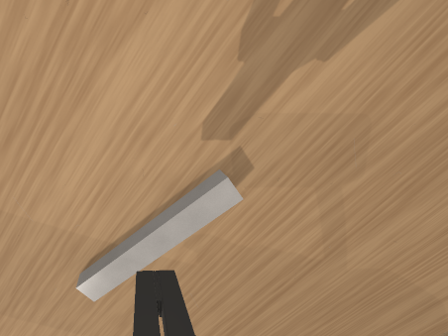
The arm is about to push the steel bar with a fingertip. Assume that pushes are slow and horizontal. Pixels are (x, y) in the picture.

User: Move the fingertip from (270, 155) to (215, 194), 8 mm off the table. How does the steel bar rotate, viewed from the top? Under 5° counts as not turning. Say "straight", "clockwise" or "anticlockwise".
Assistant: straight
